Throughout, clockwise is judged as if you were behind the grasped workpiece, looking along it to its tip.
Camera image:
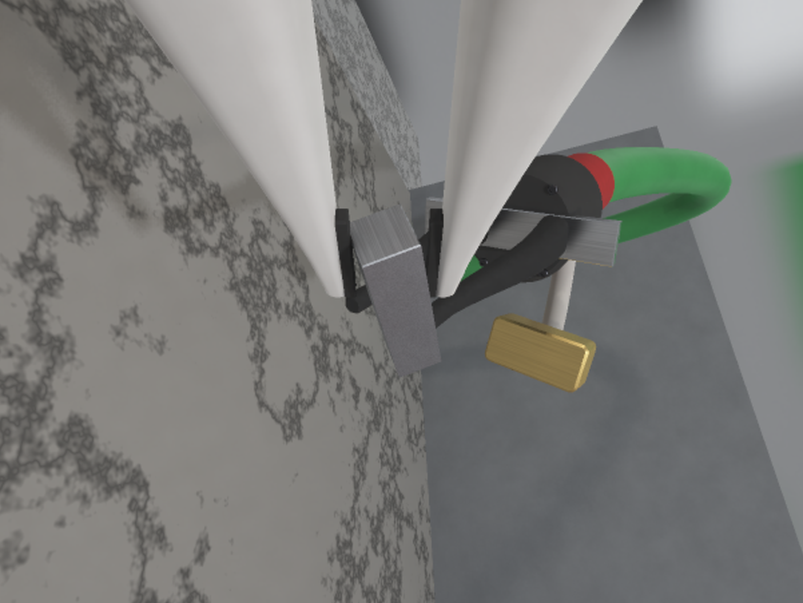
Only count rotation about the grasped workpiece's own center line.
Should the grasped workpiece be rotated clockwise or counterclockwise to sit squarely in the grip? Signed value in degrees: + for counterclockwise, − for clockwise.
-19

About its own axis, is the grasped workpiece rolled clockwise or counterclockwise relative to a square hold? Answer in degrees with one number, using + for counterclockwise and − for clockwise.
19
